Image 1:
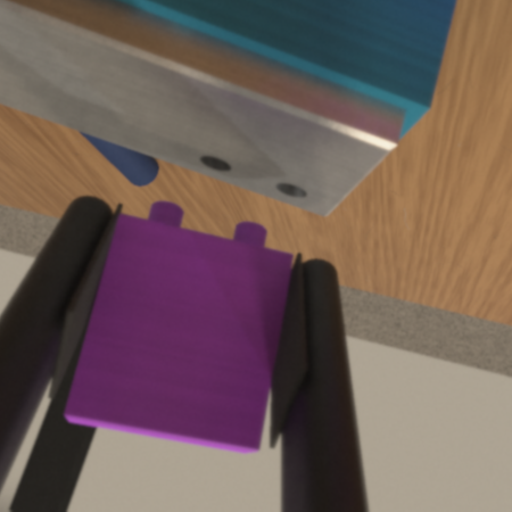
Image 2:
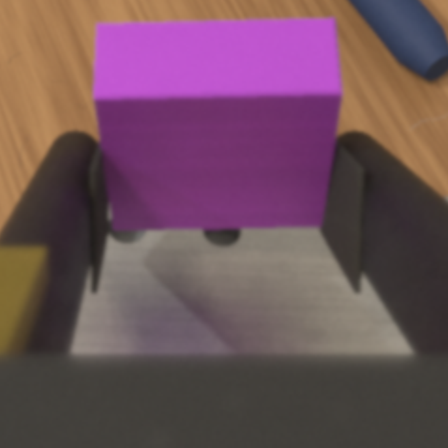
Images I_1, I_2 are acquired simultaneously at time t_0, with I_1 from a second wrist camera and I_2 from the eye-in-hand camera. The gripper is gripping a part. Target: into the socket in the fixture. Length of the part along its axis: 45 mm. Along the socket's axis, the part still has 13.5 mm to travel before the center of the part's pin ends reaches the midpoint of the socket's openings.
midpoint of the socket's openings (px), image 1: [253, 177]
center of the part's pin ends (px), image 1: [210, 216]
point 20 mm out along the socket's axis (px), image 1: [226, 260]
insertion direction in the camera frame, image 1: [0.26, -0.91, 0.32]
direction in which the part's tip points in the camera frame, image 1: [0.16, -0.92, 0.36]
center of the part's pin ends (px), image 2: [216, 213]
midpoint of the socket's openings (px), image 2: [174, 228]
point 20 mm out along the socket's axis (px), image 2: [182, 166]
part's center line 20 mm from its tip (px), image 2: [216, 150]
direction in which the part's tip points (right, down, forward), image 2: [0.04, 0.52, 0.85]
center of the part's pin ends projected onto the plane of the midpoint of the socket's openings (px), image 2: [208, 253]
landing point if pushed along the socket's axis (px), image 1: [230, 159]
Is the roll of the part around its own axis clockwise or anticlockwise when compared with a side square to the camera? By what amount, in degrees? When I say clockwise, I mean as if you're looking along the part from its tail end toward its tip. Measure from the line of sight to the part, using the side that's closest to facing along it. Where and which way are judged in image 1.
clockwise, 3 degrees
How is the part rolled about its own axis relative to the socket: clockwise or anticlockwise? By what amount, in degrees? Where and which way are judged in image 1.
0 degrees
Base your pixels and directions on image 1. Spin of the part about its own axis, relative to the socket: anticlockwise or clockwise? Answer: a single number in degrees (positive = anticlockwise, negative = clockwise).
0
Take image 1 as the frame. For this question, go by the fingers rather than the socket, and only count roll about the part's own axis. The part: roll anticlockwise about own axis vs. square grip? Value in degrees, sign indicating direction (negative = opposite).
0
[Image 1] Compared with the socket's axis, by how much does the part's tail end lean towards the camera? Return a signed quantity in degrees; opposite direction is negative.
3
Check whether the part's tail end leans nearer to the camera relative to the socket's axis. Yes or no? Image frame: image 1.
yes
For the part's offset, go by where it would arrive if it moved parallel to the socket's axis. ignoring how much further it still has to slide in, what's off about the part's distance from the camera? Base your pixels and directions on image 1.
it's too close
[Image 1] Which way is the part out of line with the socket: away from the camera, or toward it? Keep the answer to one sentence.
It is out of line toward the camera.
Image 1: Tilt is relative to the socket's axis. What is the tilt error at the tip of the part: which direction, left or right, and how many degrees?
Left, 6°
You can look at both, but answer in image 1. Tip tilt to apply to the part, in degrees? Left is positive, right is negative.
-6°
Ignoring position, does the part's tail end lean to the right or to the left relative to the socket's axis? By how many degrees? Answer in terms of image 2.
left, 5 degrees
